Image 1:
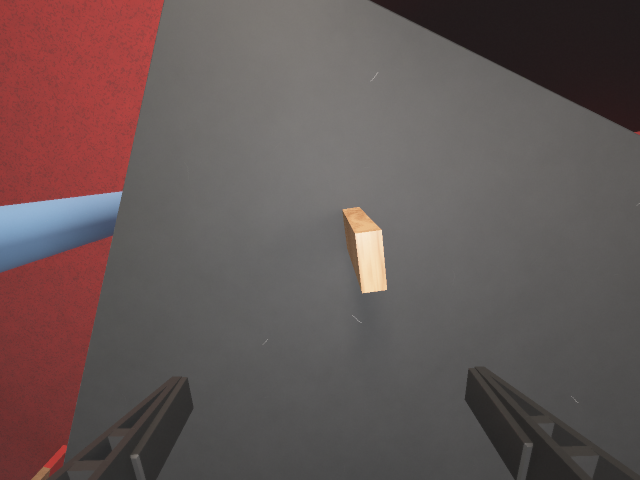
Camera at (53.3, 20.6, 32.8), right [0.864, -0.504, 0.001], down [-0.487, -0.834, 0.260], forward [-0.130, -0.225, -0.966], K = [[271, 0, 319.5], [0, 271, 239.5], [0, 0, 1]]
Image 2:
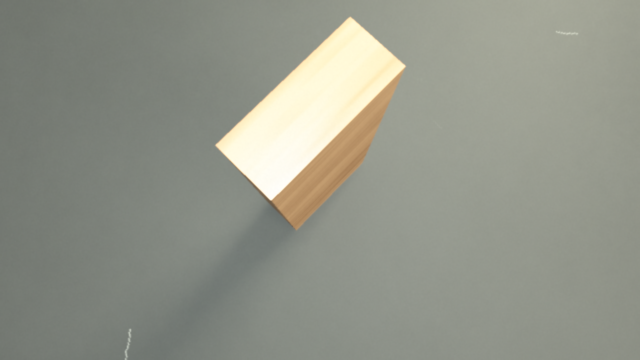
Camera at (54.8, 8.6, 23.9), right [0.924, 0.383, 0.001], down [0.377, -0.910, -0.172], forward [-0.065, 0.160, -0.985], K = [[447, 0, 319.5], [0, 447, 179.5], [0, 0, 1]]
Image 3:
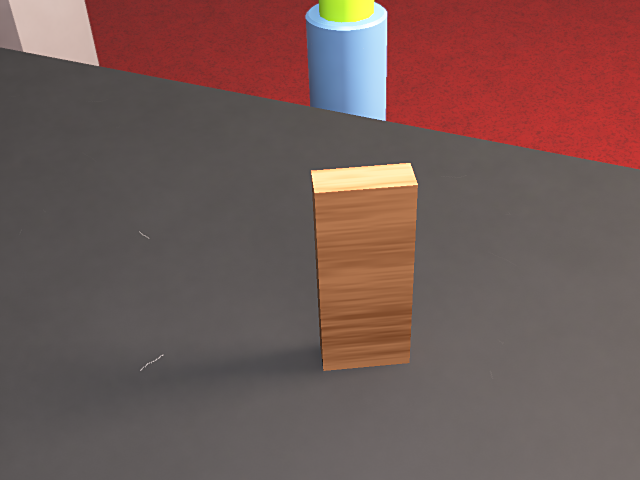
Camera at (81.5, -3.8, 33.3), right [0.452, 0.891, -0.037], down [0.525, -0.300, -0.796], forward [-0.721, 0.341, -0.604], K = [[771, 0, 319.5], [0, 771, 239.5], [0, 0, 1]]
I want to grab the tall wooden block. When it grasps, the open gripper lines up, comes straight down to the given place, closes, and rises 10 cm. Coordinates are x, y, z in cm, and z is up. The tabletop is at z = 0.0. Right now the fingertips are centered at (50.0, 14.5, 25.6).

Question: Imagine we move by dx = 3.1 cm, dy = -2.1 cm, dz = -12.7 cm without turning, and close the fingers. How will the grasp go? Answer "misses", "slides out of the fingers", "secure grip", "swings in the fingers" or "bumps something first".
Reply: misses

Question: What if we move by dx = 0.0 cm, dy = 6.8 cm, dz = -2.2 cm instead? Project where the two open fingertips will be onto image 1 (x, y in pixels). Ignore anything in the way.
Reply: (101, 203) and (357, 193)

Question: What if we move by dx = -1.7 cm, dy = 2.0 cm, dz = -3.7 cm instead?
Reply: (170, 310) and (369, 303)

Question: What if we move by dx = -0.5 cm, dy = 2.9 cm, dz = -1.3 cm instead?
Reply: (146, 308) and (401, 299)

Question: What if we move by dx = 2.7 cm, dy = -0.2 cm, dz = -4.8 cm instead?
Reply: (283, 292) and (467, 286)
